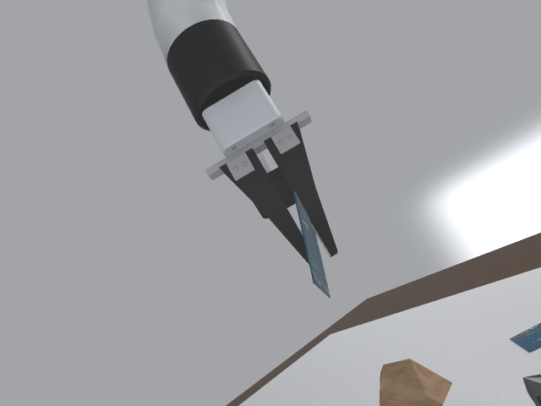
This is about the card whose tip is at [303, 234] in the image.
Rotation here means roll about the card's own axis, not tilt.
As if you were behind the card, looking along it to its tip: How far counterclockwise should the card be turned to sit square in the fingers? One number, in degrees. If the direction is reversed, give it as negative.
-16.9
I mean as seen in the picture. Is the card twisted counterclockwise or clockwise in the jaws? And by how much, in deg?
Clockwise, 16.9 degrees
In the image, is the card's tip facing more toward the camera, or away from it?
Toward
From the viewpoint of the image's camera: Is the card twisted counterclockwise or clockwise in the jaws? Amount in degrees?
Clockwise, 16.9 degrees
